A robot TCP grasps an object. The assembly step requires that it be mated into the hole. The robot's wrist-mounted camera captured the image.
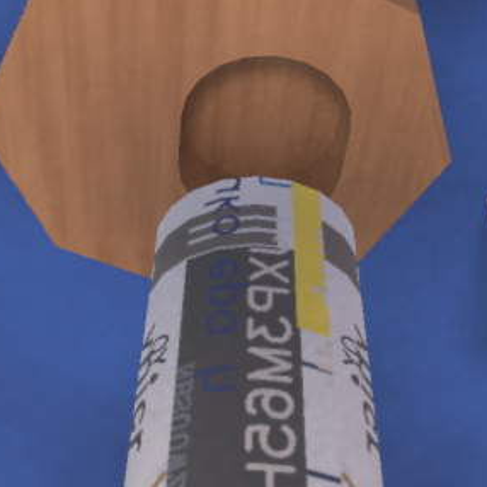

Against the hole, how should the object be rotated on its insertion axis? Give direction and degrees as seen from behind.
Clockwise 5°
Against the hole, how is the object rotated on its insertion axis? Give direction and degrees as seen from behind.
Anticlockwise 5°
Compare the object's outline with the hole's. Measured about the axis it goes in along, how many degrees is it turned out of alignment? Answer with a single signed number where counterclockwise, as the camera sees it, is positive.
+5 degrees
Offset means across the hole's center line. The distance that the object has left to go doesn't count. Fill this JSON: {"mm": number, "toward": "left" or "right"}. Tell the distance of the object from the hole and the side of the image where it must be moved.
{"mm": 1.1, "toward": "right"}
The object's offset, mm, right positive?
-1.1 mm
